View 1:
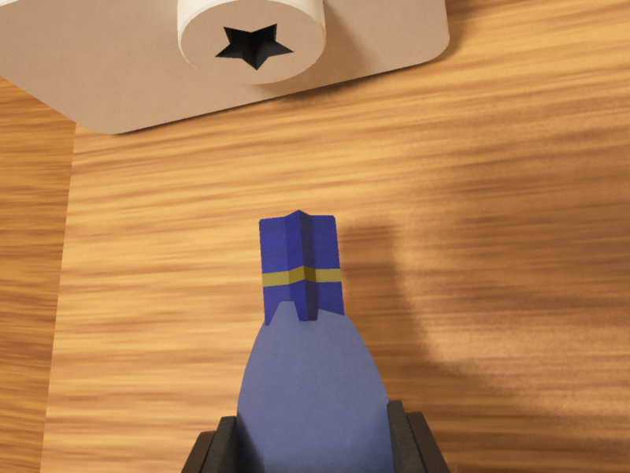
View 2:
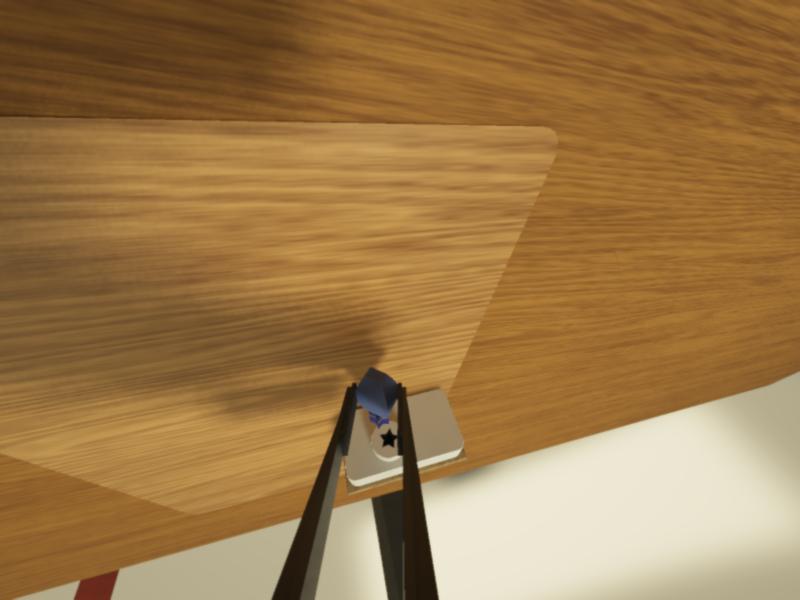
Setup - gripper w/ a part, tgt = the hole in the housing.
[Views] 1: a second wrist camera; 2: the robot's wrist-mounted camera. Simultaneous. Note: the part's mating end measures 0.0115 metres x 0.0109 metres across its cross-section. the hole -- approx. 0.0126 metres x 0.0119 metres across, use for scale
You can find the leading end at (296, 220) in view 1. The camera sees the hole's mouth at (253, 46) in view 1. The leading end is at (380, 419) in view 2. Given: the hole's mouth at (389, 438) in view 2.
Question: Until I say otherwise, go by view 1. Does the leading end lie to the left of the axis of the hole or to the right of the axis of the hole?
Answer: Right
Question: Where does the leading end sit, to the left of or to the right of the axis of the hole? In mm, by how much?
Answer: Right, 4.9 mm
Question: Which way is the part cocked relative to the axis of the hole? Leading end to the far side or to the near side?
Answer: Near side
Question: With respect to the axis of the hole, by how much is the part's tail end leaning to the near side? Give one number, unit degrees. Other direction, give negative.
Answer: -2
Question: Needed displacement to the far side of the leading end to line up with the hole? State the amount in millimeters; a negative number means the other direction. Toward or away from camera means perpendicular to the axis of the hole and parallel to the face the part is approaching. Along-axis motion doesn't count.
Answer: -1.5
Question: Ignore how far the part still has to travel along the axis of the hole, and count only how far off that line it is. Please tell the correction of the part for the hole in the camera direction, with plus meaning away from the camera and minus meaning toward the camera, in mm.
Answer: -1.5 mm
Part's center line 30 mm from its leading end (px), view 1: (312, 426)
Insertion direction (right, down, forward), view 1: [-0.08, -0.96, 0.27]
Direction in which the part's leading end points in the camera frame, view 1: [-0.08, -0.97, 0.24]
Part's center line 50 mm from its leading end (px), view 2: (375, 376)
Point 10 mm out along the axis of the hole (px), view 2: (388, 433)
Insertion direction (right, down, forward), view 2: [-0.01, 0.68, 0.73]
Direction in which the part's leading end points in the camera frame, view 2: [-0.01, 0.70, 0.71]
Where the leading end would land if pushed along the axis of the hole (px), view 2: (382, 435)
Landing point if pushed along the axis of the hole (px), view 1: (283, 50)
